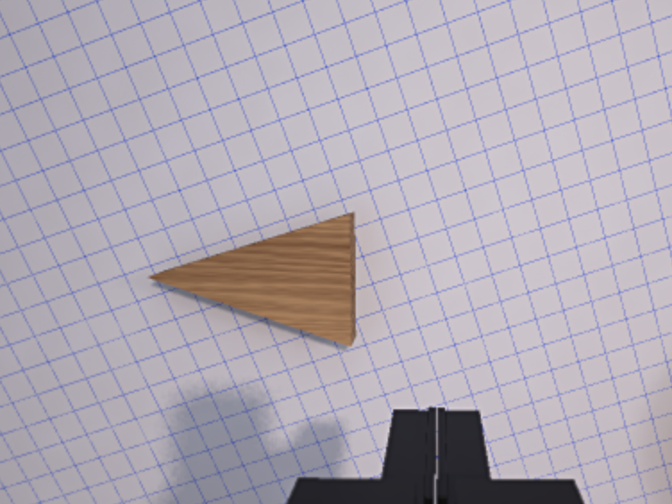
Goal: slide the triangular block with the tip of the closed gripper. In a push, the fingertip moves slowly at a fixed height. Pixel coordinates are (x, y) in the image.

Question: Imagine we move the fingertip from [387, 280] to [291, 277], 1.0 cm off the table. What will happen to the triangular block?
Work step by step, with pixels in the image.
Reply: In the image, it goes mostly left.
The center of mass is at [287, 277].
The push's line passes through the center of mass.
Pushing left, through the center of mass, slides it with almost no turn.
Answer: It slides along with almost no turn.
